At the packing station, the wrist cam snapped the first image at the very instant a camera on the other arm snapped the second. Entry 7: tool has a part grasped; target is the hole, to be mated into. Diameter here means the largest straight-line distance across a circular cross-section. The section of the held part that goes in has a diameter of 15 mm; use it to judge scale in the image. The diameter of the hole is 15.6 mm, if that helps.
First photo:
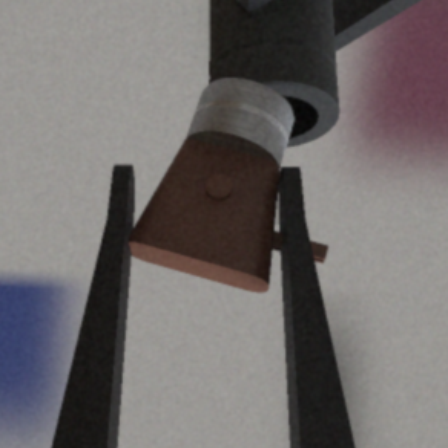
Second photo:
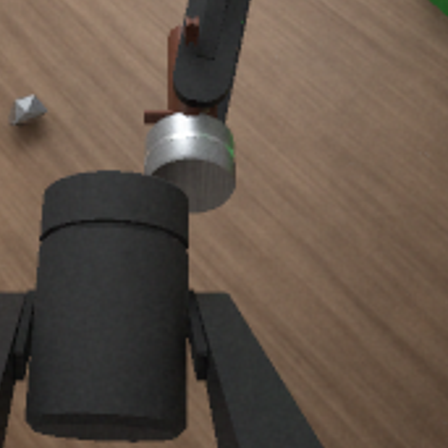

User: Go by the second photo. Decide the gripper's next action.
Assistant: Tilt the part's tail end 16° toward the viewer, pivoting on its leading end. Move the part 12 mm to the left and 5 mm toward the viewer. Then push it straight in.
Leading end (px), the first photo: (248, 105)
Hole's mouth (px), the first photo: (273, 119)
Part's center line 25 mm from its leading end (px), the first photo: (202, 248)
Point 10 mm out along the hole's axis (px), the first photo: (275, 170)
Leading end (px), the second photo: (189, 187)
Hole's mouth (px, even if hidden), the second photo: (116, 198)
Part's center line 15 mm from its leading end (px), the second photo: (189, 120)
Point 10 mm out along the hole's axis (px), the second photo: (118, 141)
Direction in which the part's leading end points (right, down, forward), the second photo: [-0.05, 0.77, -0.64]
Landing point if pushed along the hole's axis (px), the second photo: (189, 212)
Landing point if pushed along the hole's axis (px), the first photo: (247, 81)
